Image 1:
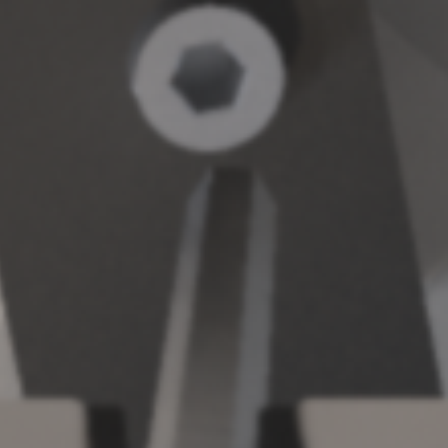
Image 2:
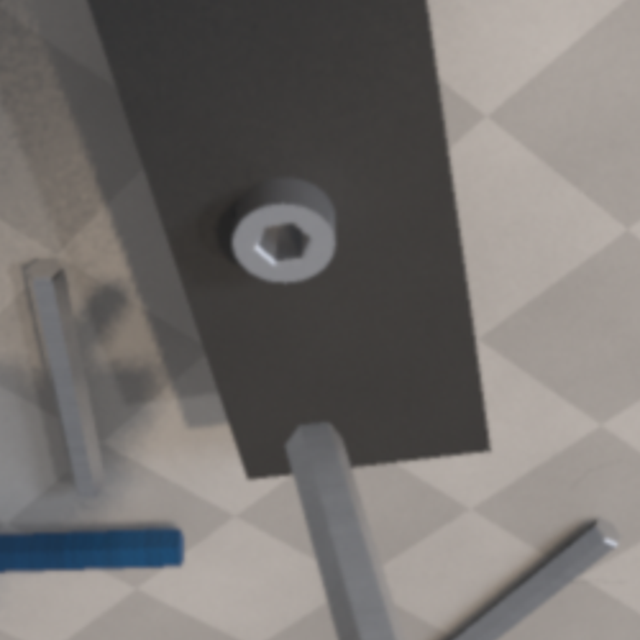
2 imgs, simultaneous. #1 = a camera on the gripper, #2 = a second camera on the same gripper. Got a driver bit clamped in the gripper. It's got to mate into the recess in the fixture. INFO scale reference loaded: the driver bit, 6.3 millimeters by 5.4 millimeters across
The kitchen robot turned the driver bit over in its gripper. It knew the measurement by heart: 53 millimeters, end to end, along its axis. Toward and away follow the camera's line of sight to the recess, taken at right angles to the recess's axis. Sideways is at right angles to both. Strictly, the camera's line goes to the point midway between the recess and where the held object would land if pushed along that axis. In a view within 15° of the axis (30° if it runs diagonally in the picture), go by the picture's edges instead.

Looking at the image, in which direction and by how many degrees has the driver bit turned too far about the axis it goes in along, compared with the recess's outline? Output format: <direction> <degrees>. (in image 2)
clockwise 12.0
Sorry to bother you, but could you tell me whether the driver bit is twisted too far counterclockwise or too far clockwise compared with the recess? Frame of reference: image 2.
Clockwise
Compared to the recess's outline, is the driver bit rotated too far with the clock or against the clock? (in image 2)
with
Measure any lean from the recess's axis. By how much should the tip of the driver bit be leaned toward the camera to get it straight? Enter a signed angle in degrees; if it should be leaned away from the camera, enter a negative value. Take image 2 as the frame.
2.4°
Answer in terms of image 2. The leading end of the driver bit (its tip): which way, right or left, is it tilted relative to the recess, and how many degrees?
Left, 11.7°
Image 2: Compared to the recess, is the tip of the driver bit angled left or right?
Left.
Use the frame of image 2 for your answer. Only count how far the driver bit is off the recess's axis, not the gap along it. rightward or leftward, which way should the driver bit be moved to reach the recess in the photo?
leftward
